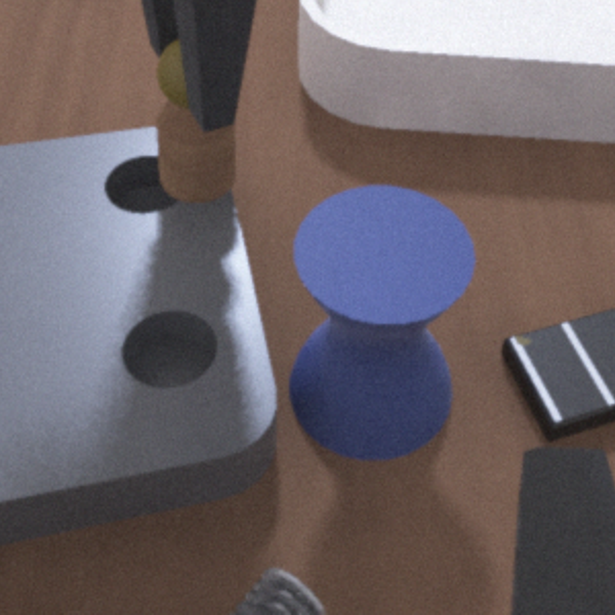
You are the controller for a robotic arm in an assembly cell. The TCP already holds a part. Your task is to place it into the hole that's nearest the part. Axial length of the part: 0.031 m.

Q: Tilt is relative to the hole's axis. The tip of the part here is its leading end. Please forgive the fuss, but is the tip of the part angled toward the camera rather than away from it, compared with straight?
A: No
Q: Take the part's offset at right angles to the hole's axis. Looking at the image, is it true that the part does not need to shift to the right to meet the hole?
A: Yes
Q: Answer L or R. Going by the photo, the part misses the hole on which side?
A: R
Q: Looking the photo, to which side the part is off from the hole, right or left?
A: Right
